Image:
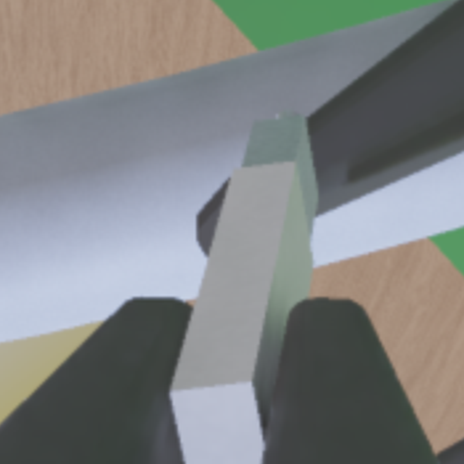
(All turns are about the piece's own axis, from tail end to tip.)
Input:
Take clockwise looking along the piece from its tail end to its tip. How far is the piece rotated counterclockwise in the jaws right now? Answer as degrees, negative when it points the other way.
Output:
8
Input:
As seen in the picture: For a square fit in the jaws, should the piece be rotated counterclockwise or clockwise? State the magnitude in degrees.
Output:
Clockwise, 8°
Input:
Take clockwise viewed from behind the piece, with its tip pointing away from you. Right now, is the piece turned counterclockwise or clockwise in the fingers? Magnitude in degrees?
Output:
Counterclockwise, 8°
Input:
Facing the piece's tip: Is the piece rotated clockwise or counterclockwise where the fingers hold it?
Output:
Clockwise
